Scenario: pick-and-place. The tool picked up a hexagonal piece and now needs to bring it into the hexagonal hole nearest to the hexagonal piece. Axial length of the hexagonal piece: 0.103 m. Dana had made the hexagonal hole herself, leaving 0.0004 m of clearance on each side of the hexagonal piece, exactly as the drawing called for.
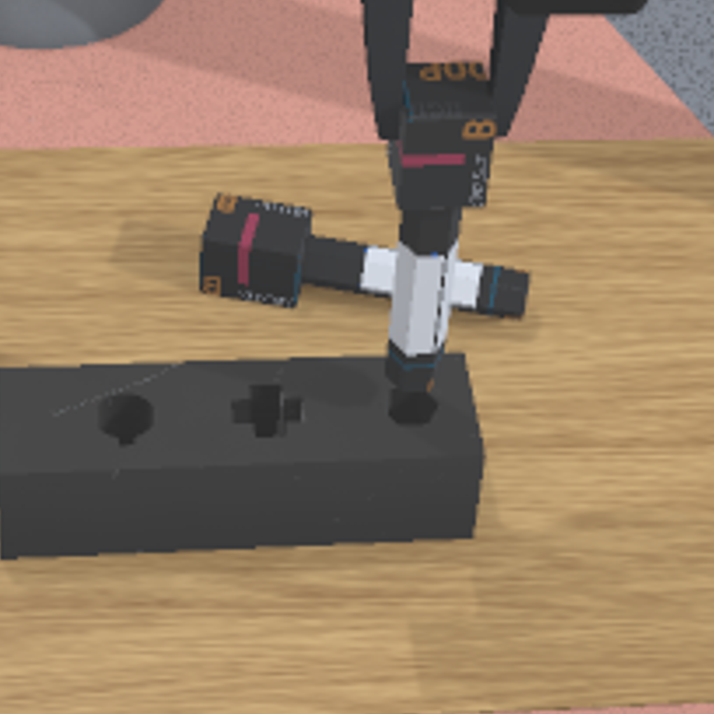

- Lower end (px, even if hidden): [412, 375]
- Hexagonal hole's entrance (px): [409, 405]
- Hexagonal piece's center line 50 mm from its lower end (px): [427, 244]
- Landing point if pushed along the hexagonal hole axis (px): [409, 405]
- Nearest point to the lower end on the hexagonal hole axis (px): [412, 375]
